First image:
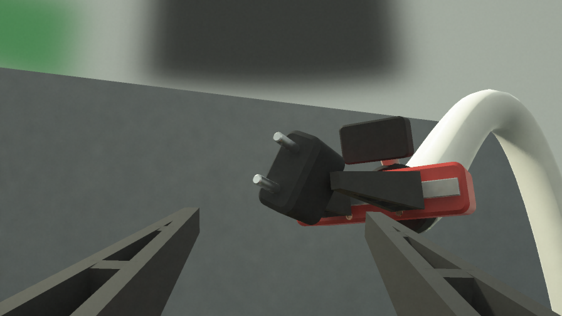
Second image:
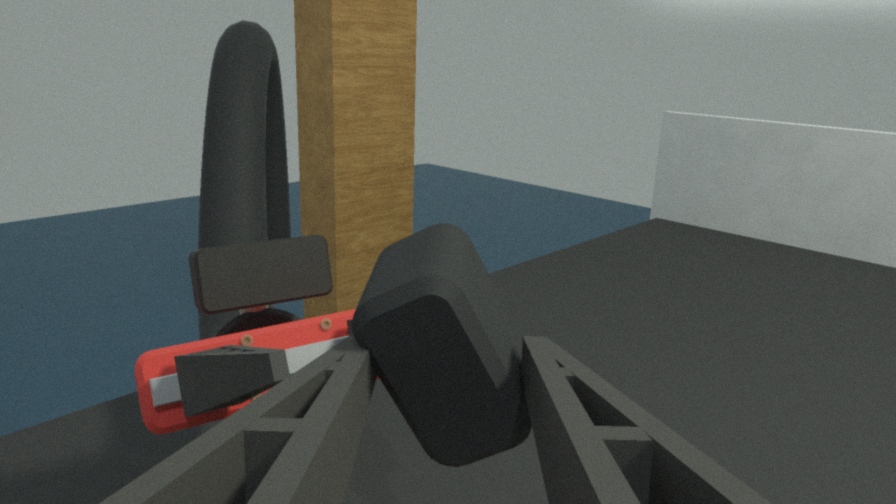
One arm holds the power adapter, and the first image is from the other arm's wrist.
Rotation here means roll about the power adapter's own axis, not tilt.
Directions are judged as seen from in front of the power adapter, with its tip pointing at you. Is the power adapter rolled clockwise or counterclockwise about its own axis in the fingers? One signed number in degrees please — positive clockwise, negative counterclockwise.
+28
